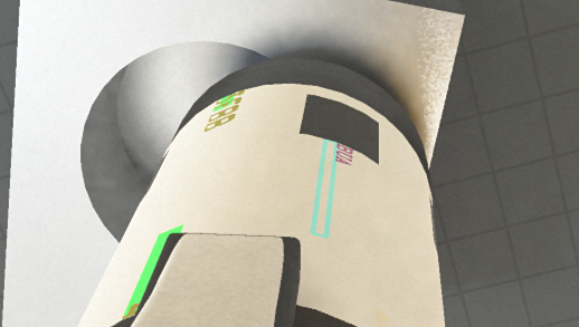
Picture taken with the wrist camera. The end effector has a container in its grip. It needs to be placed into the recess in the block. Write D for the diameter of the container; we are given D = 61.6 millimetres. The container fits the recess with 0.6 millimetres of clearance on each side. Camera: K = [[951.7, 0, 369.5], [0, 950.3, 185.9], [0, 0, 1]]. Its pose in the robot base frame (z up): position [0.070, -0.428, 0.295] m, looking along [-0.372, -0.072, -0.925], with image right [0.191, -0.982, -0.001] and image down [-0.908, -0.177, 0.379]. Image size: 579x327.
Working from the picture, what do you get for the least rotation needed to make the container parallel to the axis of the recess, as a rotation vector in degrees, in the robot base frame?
[0, 4, 0]
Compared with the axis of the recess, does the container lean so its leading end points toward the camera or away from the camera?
toward
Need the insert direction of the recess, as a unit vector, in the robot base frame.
[0.00, 0.00, -1.00]
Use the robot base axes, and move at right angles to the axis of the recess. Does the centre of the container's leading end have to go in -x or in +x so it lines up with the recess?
-x
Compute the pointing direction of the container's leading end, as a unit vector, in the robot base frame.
[0.07, 0.00, -1.00]
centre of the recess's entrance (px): [210, 168]
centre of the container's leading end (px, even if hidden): [299, 178]
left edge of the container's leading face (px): [182, 143]
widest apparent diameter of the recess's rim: 262 px
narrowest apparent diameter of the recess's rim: 237 px
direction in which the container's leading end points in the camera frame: [0.01, -0.44, 0.90]
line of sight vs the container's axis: 26.0 deg
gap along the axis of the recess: 3.1 mm
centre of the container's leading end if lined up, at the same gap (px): [208, 173]
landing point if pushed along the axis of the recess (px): [300, 173]
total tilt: 3.8 deg
